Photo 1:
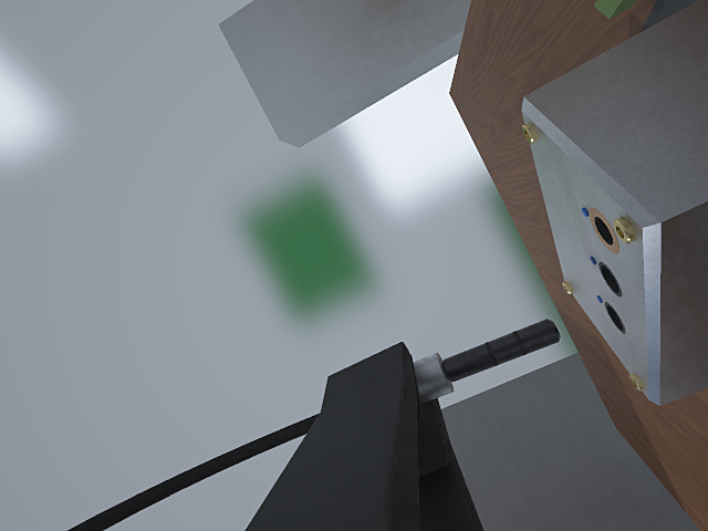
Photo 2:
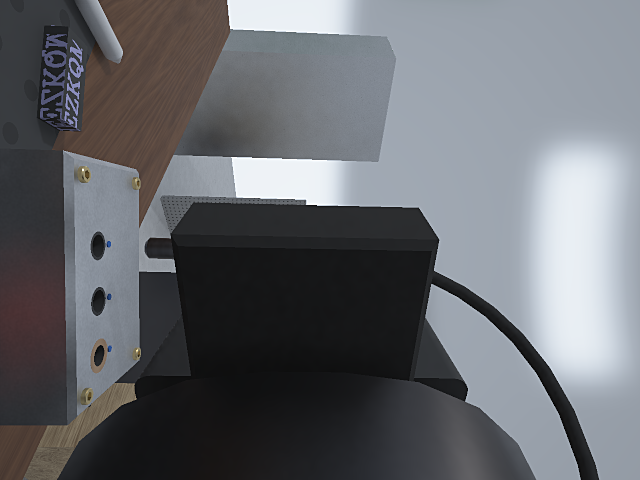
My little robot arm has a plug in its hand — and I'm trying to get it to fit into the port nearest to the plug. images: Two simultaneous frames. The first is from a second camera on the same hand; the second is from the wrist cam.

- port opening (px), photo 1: (615, 317)
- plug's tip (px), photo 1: (556, 328)
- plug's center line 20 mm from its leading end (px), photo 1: (480, 358)
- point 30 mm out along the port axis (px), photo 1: (498, 367)
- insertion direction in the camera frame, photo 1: [0.87, -0.44, -0.21]
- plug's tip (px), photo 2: (147, 247)
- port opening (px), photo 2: (98, 245)
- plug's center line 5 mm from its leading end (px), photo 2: (164, 248)
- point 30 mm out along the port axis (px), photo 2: (201, 248)
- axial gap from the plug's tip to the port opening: 13.0 mm
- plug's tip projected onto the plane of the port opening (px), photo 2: (103, 246)
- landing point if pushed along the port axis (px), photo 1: (607, 306)
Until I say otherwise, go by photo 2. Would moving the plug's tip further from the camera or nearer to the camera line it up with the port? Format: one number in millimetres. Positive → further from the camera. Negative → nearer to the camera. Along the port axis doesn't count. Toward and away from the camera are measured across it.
-3.1
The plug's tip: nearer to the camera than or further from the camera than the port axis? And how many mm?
3.1 mm further
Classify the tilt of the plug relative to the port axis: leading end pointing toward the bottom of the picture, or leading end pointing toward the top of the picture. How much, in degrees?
1° up
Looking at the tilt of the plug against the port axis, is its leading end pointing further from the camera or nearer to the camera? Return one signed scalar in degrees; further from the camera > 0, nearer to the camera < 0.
-2
